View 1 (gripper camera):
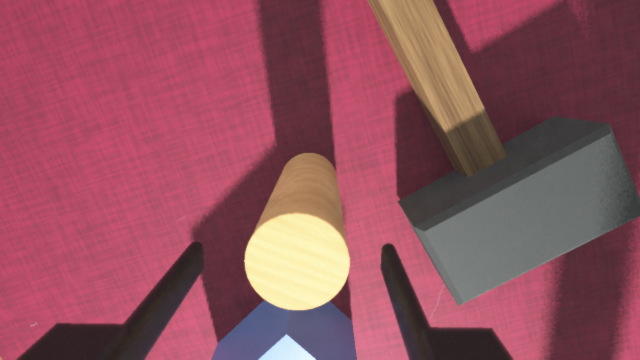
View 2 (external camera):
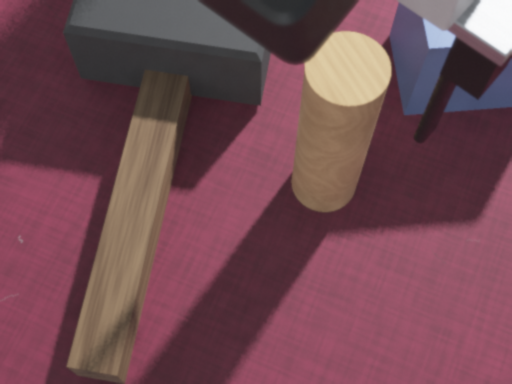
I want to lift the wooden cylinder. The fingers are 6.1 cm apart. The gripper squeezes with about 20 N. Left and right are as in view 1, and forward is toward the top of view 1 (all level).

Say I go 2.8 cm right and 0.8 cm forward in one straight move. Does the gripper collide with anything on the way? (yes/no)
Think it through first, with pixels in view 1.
Path of the gripper's tip: (292, 256) to (374, 236)
Height above the table: 9.3 cm to 9.3 cm
After 1.9 cm, a finger hits the wooden cylinder at (254, 243).
Answer: yes
